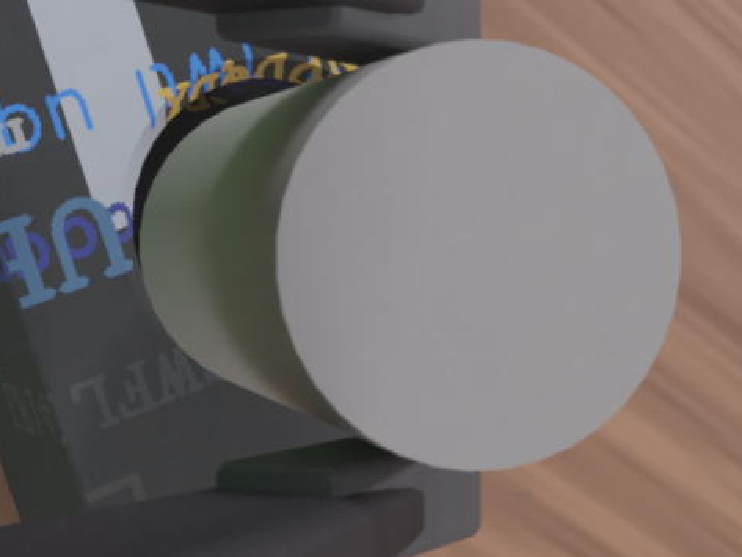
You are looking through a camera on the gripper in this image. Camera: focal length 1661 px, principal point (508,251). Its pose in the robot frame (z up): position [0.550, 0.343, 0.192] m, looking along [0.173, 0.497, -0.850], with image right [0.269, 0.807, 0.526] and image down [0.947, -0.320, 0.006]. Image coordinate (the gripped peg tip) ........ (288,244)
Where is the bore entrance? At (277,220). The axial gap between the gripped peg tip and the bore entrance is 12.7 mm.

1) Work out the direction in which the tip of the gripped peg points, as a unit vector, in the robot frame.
[0.05, 0.18, -0.98]
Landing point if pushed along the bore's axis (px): (238,244)

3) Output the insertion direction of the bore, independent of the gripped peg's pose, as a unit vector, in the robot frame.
[0.00, 0.00, -1.00]

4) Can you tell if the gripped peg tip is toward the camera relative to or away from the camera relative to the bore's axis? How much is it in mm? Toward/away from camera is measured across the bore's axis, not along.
4.5 mm toward

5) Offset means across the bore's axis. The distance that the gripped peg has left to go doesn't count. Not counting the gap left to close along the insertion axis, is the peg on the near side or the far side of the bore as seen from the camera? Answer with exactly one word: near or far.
near

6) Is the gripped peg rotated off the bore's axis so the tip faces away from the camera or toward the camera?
Away

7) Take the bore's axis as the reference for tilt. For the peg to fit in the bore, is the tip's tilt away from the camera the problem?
Yes
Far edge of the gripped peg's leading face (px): (427,243)

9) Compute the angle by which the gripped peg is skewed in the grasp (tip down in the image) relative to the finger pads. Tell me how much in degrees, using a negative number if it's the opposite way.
-1
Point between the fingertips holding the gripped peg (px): (426,251)
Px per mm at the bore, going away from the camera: 8.7
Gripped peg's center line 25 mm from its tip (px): (360,248)

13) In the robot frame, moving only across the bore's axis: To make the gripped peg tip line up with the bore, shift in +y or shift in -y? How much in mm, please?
5.0 mm +y

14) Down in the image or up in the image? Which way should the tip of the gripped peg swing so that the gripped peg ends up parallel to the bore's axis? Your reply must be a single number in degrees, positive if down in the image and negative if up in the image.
0

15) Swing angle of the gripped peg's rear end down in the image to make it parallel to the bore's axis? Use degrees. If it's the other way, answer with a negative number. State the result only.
0
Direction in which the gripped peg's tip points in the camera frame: [-0.36, -0.02, 0.93]
